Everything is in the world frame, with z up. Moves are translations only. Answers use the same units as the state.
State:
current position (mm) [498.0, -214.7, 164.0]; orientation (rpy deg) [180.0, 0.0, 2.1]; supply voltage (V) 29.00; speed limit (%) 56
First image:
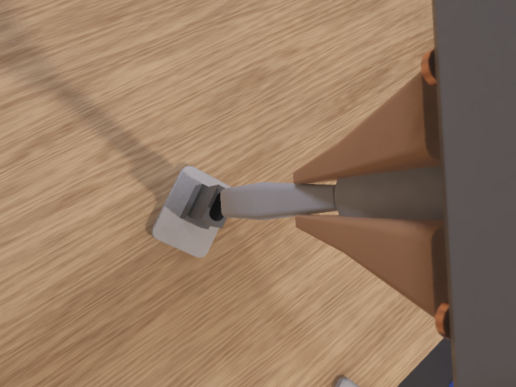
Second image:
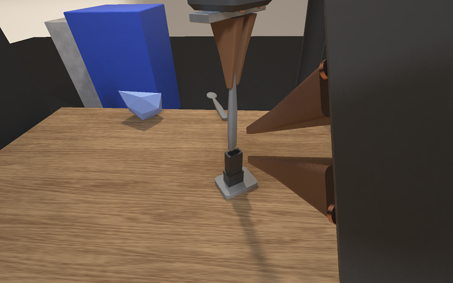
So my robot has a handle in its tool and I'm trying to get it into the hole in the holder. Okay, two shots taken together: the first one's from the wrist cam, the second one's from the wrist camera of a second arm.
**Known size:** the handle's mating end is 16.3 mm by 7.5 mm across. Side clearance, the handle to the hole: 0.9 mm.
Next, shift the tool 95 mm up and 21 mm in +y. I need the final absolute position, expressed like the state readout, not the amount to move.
[498.0, -193.7, 259.0]
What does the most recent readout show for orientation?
[180.0, 0.0, 2.1]
